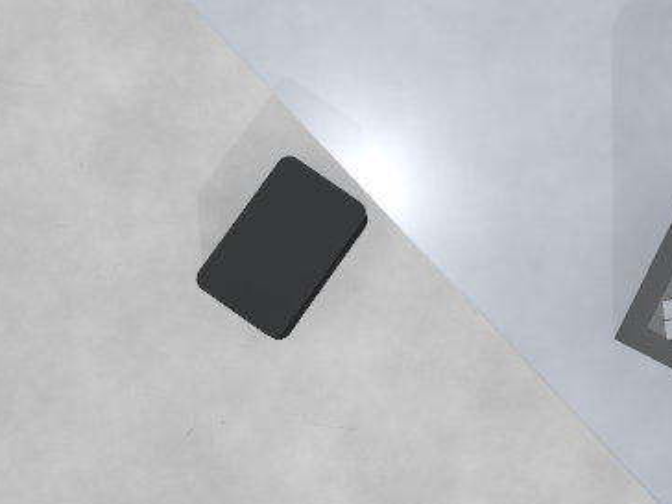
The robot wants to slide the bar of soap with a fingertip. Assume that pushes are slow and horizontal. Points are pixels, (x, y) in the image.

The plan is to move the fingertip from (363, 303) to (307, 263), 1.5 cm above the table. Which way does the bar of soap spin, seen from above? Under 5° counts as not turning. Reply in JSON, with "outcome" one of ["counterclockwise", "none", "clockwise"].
{"outcome": "none"}
